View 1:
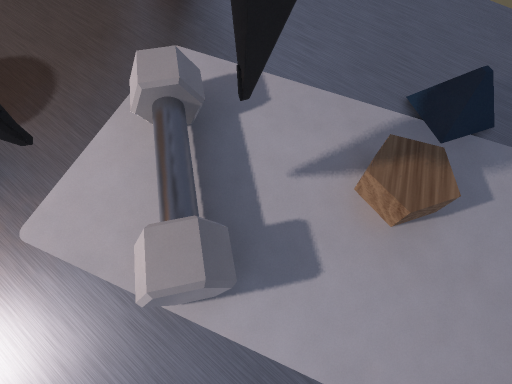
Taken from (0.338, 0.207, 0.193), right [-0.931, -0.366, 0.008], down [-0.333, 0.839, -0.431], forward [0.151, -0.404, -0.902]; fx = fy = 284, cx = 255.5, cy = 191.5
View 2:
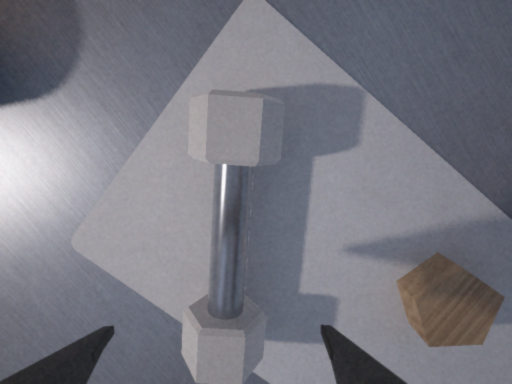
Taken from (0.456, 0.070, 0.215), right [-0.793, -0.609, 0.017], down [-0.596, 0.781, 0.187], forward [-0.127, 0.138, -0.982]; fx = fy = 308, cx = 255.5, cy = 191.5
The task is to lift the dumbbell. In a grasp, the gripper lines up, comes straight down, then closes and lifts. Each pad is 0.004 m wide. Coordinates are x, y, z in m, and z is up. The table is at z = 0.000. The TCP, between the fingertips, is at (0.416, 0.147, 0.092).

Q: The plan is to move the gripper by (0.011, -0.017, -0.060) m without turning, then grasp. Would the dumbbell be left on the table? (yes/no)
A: yes

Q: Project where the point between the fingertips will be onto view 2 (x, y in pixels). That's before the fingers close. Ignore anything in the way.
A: (229, 239)
